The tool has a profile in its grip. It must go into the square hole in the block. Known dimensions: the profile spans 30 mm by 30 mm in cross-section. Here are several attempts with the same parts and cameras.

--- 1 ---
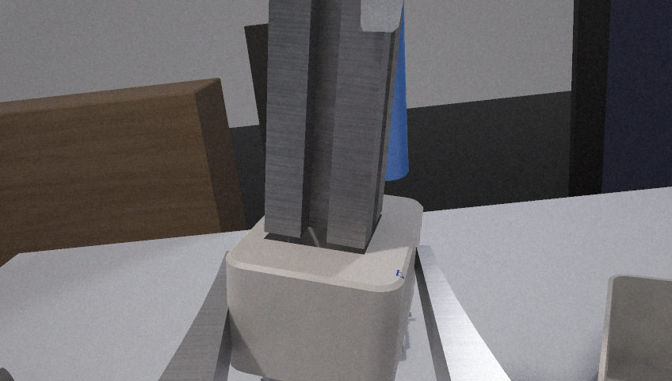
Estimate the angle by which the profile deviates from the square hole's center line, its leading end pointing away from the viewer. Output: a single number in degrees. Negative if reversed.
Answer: 0
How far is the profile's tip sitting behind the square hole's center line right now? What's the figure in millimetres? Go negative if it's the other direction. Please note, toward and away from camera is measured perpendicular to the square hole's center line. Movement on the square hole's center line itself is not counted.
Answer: 0.1
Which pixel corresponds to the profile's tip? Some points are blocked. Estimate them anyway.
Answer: [326, 220]
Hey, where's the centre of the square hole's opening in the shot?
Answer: [326, 225]
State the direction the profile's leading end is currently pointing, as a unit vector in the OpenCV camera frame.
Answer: [-0.07, 0.93, 0.36]

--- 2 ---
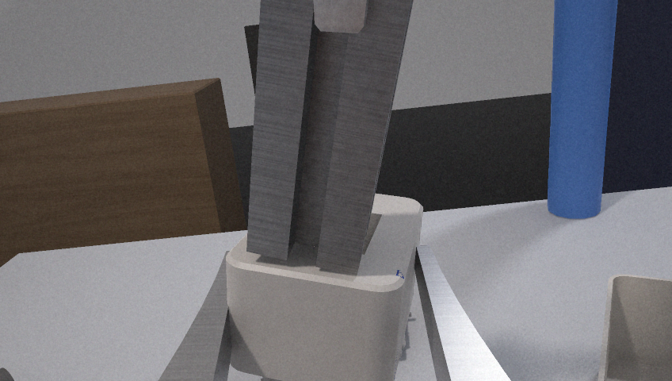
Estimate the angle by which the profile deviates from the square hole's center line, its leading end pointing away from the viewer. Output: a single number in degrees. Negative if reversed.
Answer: 10
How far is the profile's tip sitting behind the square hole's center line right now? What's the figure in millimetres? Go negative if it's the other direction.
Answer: -13.9
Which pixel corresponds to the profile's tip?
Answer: [313, 232]
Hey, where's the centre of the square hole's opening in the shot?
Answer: [326, 225]
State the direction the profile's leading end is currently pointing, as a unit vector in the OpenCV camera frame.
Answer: [-0.13, 0.85, 0.51]

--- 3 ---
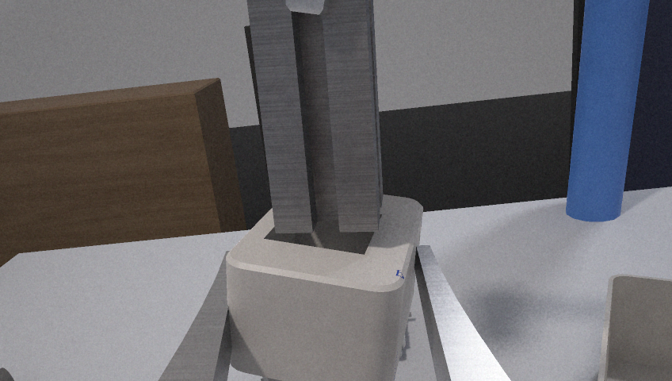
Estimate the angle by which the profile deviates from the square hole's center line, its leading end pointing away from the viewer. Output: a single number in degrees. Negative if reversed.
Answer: -2
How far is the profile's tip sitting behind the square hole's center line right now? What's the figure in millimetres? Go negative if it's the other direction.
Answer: 1.2
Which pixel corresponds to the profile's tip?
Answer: [333, 213]
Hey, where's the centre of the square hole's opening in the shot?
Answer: [326, 225]
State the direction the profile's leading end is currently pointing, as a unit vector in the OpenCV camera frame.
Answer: [0.08, 0.94, 0.32]
